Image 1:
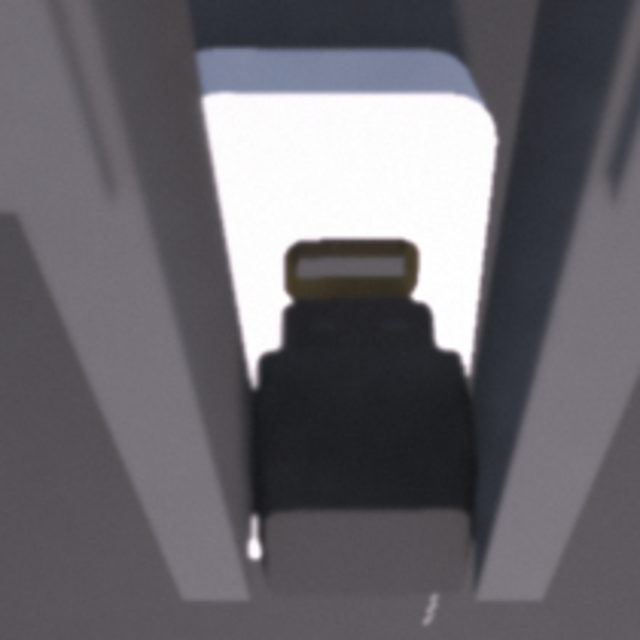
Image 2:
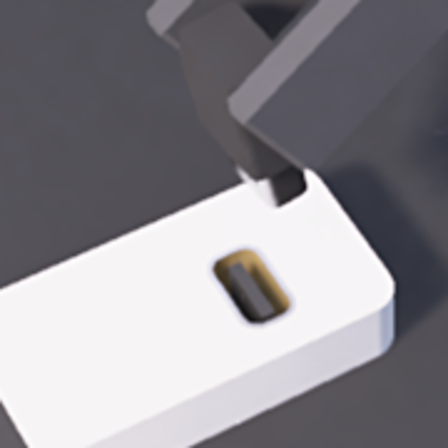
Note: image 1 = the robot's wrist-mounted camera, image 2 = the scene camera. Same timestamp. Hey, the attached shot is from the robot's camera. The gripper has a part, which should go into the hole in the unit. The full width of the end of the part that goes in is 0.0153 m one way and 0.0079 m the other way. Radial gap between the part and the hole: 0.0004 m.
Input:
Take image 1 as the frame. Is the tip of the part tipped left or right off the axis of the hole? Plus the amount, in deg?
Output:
right, 6.2°
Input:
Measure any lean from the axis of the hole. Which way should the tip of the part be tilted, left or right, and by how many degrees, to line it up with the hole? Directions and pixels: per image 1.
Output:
Left, 6.2 degrees
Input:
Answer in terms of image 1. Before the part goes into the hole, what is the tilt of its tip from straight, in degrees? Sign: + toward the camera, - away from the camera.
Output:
+5.3°
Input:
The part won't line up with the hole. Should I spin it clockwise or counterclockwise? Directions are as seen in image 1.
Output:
Spin it 2.7° clockwise.
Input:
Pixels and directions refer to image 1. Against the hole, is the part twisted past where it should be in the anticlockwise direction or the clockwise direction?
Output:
anticlockwise
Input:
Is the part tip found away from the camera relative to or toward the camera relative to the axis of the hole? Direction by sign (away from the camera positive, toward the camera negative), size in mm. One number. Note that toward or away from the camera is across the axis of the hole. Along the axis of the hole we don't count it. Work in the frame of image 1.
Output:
-6.6
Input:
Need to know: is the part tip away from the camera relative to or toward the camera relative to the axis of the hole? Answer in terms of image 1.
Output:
toward
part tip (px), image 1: (356, 328)
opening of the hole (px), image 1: (351, 270)
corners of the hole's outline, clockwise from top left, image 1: (282, 237), (424, 236), (418, 302), (280, 304)
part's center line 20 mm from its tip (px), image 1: (362, 468)
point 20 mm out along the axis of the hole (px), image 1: (374, 365)
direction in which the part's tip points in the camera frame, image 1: [-0.03, -0.70, 0.71]
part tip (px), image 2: (270, 174)
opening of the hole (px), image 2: (251, 286)
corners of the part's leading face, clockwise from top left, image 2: (225, 158), (266, 135), (315, 190), (273, 214)
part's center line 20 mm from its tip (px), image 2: (245, 90)
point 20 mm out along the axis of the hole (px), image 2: (243, 211)
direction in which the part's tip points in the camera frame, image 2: [0.09, 0.63, 0.77]
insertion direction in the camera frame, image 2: [-0.05, 0.63, 0.78]
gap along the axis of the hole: 22.8 mm
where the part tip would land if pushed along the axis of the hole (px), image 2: (277, 261)
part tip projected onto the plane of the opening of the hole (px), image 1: (332, 221)
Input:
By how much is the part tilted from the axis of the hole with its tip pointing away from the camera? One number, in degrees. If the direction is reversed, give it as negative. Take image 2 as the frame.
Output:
-1.7
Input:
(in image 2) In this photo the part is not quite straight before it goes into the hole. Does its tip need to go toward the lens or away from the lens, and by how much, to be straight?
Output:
Away from the lens, 1.7°
